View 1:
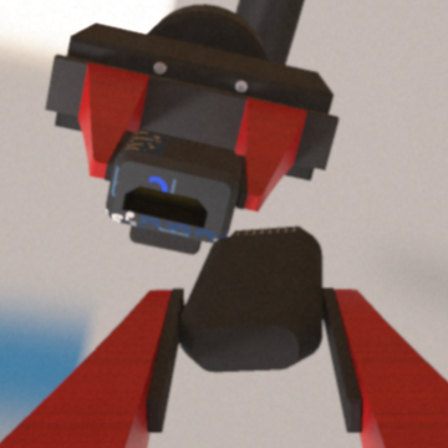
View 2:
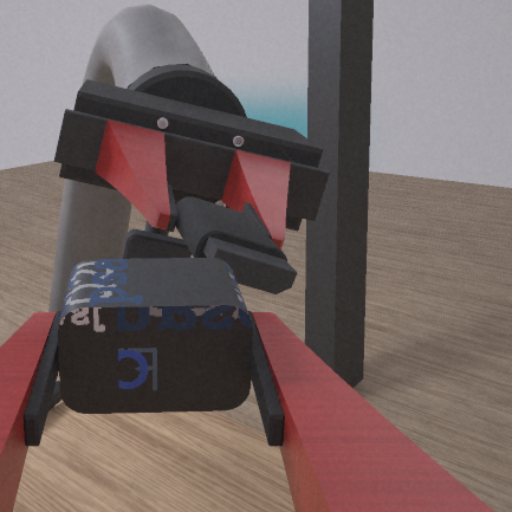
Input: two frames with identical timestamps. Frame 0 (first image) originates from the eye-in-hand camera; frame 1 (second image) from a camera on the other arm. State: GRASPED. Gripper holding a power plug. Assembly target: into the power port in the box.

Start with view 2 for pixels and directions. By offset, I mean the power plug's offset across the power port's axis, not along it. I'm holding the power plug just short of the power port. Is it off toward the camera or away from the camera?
It's off away from the camera.

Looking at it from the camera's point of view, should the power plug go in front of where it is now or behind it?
front

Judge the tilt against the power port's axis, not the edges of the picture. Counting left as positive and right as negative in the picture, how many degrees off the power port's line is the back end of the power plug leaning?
6.7°

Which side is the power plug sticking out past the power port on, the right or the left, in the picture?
right

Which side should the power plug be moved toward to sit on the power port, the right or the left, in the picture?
left
